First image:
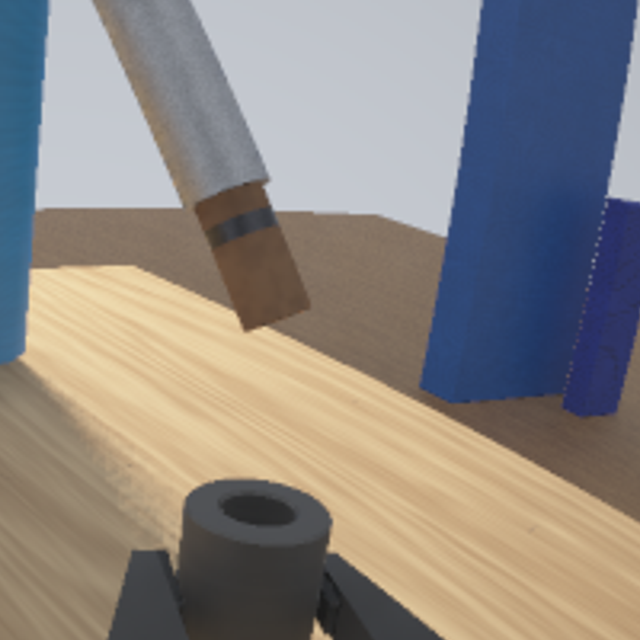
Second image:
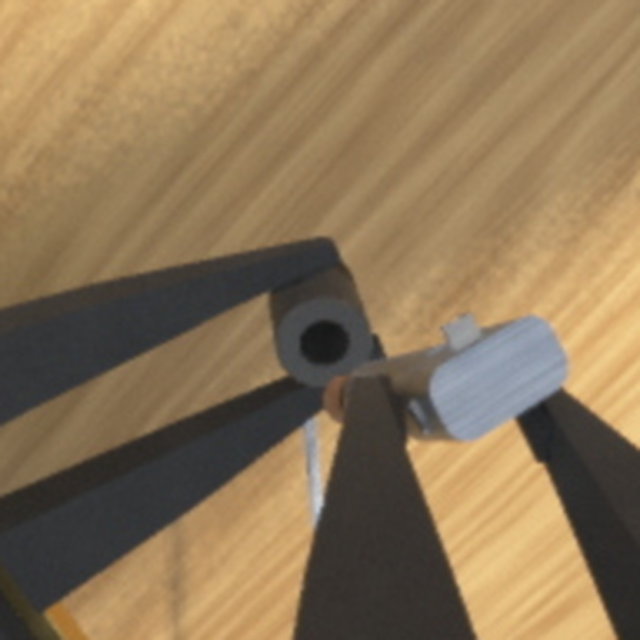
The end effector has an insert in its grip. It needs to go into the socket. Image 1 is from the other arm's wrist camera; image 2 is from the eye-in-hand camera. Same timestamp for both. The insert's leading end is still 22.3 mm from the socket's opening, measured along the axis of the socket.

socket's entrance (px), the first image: [258, 507]
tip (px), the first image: [278, 320]
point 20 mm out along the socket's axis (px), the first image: [279, 343]
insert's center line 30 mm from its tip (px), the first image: [175, 75]
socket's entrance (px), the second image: [324, 344]
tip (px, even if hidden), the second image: [346, 400]
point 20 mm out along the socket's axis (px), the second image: [337, 396]
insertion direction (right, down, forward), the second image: [-0.05, -0.50, 0.87]
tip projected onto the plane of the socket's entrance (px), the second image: [331, 341]
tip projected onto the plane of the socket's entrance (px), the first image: [256, 502]
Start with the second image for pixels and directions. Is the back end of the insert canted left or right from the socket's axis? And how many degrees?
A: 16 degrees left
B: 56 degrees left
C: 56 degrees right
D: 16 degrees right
D
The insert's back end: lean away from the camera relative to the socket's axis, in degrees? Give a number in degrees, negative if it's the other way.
-27
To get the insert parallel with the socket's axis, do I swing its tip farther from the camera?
no
